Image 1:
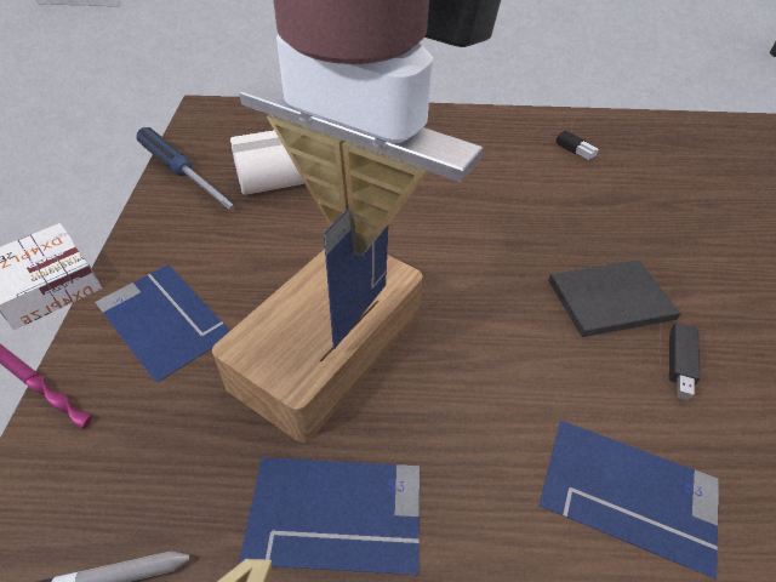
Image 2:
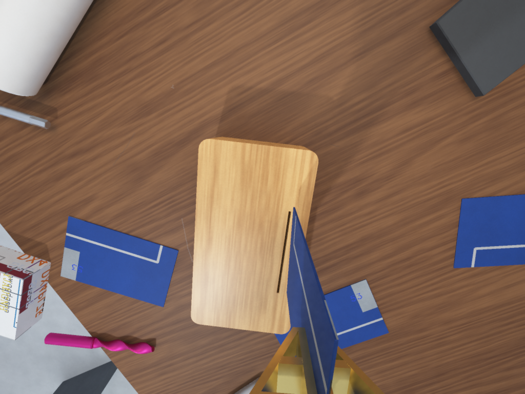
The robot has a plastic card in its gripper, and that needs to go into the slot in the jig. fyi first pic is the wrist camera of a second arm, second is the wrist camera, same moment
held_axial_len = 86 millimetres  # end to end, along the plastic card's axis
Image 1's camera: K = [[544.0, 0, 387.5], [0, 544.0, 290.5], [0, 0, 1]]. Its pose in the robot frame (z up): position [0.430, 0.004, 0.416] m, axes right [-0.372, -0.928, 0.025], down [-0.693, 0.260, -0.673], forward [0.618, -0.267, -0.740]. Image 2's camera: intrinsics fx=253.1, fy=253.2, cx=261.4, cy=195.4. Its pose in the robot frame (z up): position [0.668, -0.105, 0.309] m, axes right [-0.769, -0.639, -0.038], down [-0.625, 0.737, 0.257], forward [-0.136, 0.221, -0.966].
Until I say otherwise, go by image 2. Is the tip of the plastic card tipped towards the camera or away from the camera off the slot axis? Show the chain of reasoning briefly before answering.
Tip at [290, 251]
50 mm back along its center line: [302, 317]
If it were straight, that would be at [299, 314]
The difference has a component of 3.6 px away from the camera
At about 2.25 px/mm, that's 3.6 / 2.25 = 1.6 mm
Its tail end leans asin(1.6 / 50) = 2° that way, so its tip points towards the camera
=> towards
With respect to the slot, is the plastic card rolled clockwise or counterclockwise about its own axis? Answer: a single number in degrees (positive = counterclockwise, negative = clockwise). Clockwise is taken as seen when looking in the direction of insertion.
4
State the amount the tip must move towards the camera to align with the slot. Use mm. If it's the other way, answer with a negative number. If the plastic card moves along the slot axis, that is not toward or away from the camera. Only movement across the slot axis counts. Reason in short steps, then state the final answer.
Image 2: tip at [290, 251], slot at [283, 254]
Image 1: tip at [360, 315], slot at [350, 329]
Let g be the gap along the axis, d the offset away from image 2's camera, and s the offset to the right in image 2
s ≈ 4.1 mm
In image 2 it looks -0.9 mm out along the axis: 0.47 g + 0.88 d - 0.02 s = -0.9
In image 1 it looks 7.3 mm out along the axis: 0.62 g - 0.71 d - 0.33 s = 7.3
Solving: g = 8.0 mm, d = -5.2 mm
=> -5.2
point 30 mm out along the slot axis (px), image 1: [349, 294]
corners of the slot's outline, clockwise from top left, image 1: [376, 300], [378, 301], [322, 360], [320, 359]
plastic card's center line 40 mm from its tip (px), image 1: [360, 268]
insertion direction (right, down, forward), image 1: [-0.02, 0.67, 0.74]
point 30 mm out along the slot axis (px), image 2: [286, 283]
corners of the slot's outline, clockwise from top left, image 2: [288, 213], [290, 213], [279, 291], [277, 291]
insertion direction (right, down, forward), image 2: [0.04, -0.26, 0.97]
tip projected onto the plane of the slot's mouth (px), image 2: [289, 245]
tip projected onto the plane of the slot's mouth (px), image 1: [361, 324]
